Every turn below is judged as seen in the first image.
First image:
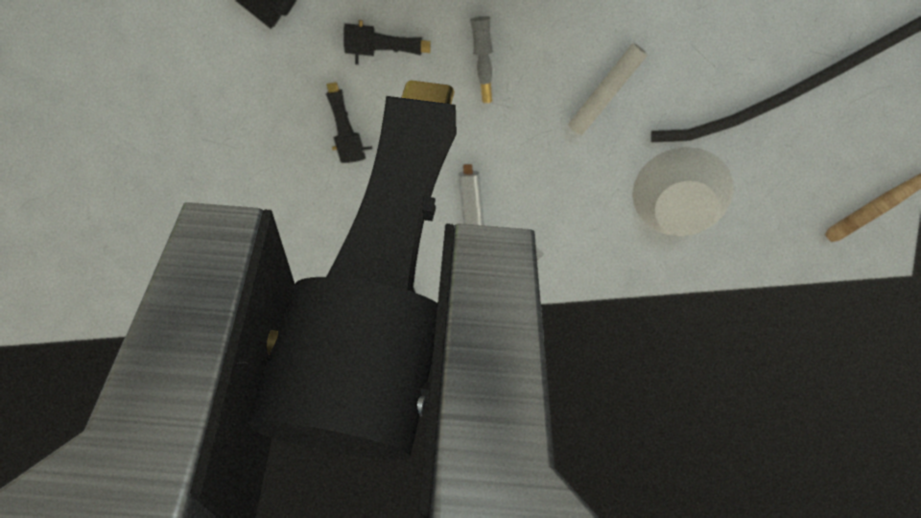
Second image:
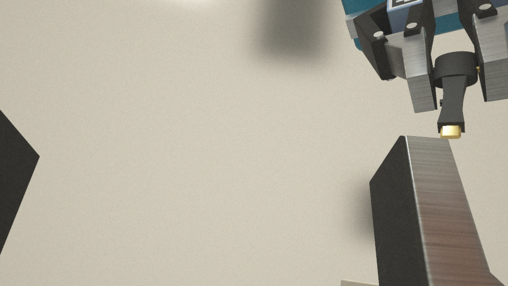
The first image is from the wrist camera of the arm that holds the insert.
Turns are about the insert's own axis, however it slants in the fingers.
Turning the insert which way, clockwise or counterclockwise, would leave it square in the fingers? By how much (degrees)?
clockwise, 3°
